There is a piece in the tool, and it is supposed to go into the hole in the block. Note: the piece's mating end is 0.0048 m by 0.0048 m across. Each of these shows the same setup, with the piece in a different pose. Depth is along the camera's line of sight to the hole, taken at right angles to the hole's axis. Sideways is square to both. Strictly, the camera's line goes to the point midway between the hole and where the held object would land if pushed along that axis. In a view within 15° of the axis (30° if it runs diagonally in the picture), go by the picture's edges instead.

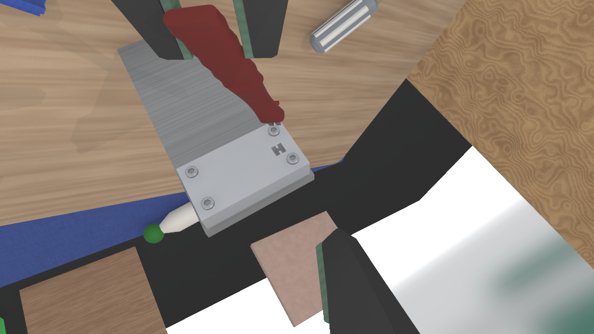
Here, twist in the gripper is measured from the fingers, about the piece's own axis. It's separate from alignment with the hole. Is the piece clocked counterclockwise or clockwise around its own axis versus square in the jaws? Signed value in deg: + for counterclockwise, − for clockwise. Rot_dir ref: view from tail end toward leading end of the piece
1

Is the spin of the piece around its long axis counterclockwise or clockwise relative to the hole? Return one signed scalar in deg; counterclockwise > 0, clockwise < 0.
-31

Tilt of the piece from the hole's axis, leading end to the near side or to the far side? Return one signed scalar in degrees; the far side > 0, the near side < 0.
18

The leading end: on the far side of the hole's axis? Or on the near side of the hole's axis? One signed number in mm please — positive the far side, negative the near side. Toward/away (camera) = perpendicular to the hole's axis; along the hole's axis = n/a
4
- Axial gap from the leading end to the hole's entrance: 17 mm

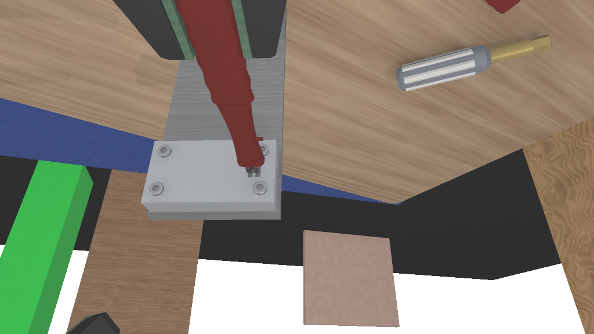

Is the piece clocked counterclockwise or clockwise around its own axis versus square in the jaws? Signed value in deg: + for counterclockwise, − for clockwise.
0

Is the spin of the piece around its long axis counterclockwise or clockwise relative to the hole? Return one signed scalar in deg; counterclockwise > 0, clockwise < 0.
0

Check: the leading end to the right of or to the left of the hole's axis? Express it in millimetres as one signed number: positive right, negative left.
0

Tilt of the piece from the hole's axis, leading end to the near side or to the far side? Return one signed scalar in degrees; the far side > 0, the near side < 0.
0

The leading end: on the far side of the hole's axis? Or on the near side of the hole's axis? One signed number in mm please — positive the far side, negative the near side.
0
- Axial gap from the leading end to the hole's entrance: 3 mm

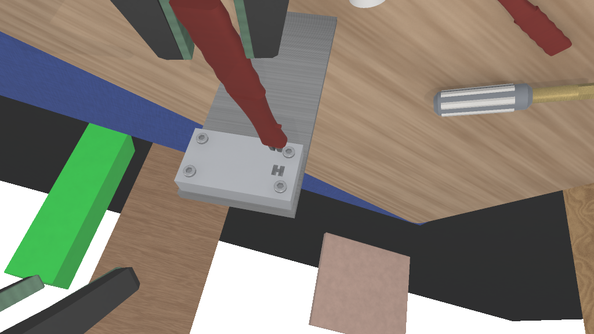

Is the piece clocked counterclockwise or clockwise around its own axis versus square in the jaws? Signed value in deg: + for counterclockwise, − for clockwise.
-16

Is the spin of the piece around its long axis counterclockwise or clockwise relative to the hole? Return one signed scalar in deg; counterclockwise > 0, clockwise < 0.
-6

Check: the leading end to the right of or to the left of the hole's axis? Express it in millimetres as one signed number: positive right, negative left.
2

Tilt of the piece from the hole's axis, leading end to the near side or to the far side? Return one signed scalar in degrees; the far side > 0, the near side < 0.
8

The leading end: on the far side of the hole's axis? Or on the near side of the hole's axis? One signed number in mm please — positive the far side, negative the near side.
3
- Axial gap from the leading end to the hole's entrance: 16 mm

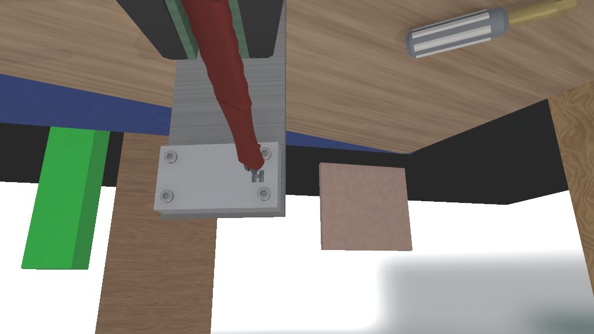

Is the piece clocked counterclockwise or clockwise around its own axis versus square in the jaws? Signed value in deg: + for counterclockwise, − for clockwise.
-31

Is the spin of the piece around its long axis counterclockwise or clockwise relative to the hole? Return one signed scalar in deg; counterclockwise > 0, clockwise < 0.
-31

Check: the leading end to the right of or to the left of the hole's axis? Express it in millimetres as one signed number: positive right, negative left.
0

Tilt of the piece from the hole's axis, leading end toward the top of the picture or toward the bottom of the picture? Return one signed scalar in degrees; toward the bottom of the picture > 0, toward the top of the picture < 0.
11

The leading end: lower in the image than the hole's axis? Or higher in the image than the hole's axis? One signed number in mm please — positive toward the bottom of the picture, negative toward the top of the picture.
-1
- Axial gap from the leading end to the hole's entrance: 8 mm

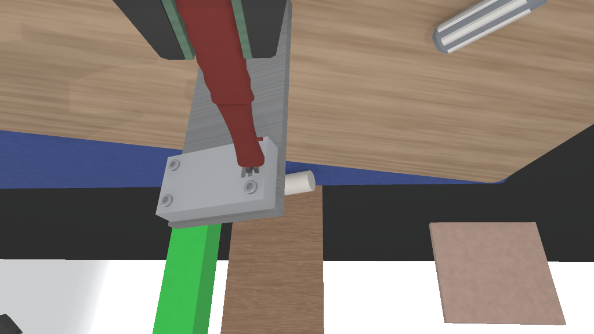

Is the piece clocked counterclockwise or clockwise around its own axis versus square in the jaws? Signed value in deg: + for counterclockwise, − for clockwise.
0

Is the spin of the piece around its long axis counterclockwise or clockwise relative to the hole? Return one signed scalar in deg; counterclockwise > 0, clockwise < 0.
1

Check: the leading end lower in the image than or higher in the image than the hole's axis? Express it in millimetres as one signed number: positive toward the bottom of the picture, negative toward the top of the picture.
-3

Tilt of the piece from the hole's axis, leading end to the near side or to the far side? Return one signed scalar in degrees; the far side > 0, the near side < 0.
15

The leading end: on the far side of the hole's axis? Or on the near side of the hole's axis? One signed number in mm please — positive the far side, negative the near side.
-3
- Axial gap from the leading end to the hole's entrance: 2 mm

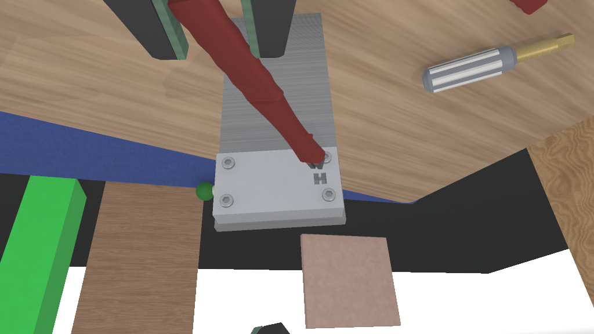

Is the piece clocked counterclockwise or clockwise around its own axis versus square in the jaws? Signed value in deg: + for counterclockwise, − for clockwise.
-17

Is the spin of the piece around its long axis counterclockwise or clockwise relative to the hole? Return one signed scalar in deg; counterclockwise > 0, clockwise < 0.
-20

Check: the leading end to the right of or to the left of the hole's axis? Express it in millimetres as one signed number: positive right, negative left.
-1

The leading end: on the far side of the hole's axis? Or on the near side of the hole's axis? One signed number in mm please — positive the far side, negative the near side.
0
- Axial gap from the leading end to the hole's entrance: 12 mm

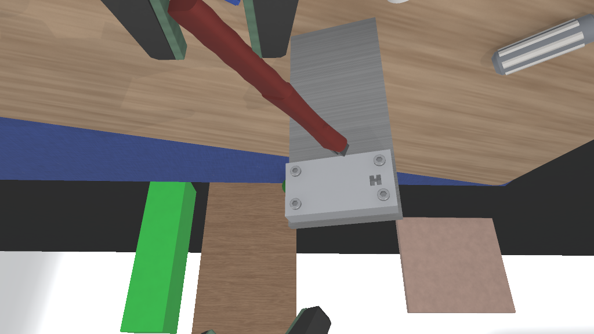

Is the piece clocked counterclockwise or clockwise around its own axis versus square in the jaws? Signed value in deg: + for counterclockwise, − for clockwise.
-29

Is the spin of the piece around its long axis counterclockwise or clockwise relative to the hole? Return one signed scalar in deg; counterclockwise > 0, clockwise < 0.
-30

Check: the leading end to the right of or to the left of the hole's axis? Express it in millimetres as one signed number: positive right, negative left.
-9

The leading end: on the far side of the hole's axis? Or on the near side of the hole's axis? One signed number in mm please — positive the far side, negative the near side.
0
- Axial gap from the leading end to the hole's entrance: 36 mm

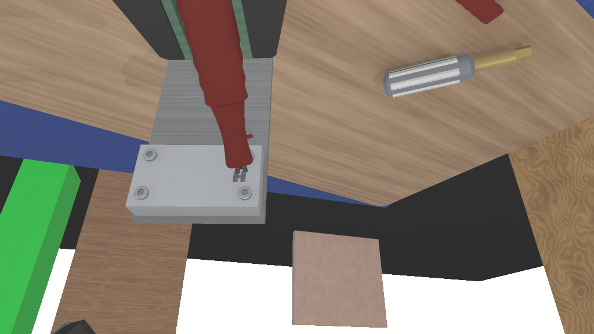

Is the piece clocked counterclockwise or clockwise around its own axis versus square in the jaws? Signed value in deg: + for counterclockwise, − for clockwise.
16

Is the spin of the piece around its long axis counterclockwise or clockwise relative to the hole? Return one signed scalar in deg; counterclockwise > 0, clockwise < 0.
16

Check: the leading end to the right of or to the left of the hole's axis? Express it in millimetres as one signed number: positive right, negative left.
1

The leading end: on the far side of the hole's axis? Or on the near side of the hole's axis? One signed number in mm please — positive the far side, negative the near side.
1
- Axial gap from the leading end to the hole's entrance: 5 mm
